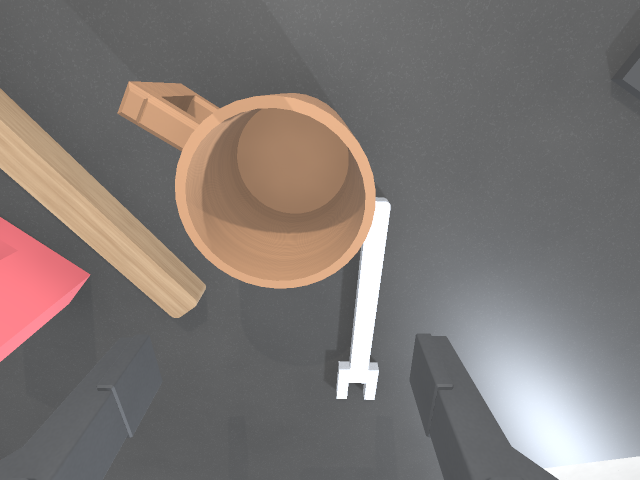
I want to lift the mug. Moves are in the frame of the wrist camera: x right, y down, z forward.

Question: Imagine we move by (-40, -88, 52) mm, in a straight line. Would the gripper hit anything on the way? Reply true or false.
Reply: true

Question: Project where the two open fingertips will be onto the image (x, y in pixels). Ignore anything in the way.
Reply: (126, 135) and (297, 134)
